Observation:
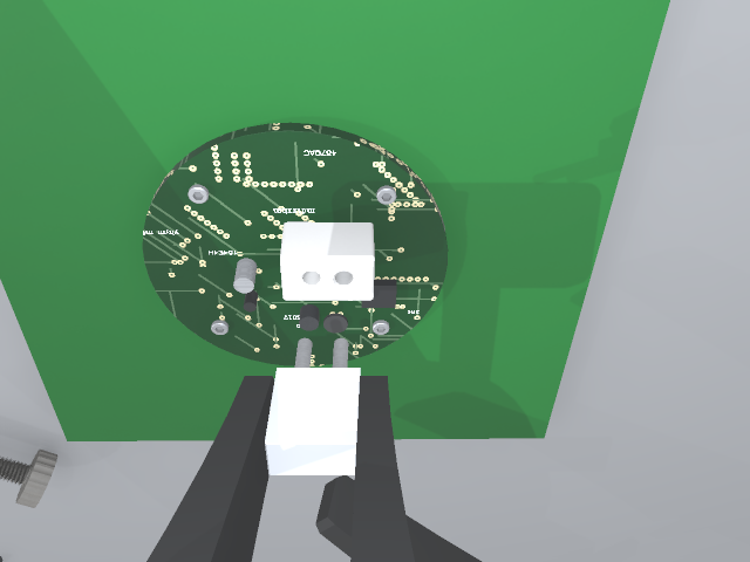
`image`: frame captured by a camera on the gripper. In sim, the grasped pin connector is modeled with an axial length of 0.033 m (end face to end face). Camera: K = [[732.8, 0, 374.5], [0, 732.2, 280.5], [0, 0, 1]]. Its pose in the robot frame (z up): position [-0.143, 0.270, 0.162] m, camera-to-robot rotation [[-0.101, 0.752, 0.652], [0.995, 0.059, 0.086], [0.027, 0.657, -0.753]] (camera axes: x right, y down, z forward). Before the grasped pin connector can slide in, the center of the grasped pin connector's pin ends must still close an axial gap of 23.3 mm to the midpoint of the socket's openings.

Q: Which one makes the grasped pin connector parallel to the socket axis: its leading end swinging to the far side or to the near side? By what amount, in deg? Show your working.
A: Leading end at (323, 343)
30 mm back along its center line: (313, 446)
If it were straight, that would be at (318, 456)
The difference has a component of 9.7 px to the near side
At about 3.17 px/mm, that's 9.7 / 3.17 = 3.1 mm
Its tail end leans asin(3.1 / 30) = 6° that way, so its leading end points to the far side
=> 6 degrees to the near side
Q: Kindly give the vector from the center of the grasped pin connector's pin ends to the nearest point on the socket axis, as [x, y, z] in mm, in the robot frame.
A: [1.4, 0.6, 0.0]
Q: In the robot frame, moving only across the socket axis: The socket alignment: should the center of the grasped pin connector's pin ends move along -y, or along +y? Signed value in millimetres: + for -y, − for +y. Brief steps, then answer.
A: Move right ≈ 0.6 mm, along [-0.03, 1.00, 0.00]
Move to the far side ≈ 1.4 mm, along [1.00, 0.03, 0.00]
y: 0.6 × 1.0 + 1.4 × 0.03 = 0.6 mm
=> -0.6
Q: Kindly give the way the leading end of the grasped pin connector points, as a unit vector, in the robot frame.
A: [0.10, 0.04, -0.99]
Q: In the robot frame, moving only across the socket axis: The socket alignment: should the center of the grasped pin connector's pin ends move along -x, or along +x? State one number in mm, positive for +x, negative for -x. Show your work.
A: Move right ≈ 0.6 mm, along [-0.03, 1.00, 0.00]
Move to the far side ≈ 1.4 mm, along [1.00, 0.03, 0.00]
x: 0.6 × -0.03 + 1.4 × 1.0 = 1.4 mm
=> 1.4
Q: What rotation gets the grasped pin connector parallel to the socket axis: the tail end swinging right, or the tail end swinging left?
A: Right
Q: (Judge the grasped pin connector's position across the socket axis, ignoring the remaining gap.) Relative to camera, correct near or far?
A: Far
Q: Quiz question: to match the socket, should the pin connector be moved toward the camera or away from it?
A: Away from it
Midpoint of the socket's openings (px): (327, 279)
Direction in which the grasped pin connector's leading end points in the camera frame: [0.00, -0.58, 0.82]
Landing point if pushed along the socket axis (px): (325, 275)
